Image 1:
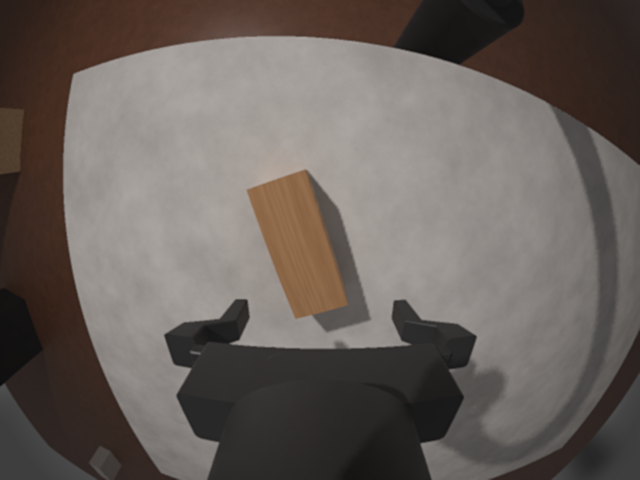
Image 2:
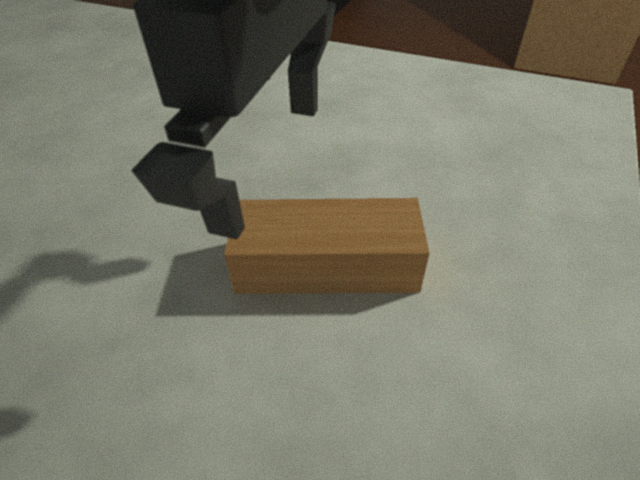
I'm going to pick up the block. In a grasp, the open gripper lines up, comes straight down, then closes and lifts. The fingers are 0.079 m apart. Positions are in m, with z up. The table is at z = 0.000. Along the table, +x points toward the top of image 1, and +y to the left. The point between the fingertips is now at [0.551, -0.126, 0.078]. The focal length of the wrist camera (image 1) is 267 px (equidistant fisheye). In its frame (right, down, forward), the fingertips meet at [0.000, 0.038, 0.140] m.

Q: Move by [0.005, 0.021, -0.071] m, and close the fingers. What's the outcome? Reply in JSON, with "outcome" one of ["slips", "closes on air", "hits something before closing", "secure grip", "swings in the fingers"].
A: {"outcome": "secure grip"}

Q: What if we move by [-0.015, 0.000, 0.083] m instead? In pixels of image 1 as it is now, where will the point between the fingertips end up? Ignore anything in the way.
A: [319, 470]

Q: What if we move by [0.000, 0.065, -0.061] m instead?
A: [237, 269]

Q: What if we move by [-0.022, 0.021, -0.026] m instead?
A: [289, 320]

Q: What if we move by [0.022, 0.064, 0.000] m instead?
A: [202, 271]

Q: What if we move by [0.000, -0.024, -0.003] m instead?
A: [364, 307]

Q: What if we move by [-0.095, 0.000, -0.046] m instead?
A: [320, 377]

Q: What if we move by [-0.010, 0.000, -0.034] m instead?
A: [320, 298]

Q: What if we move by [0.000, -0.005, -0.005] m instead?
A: [330, 306]
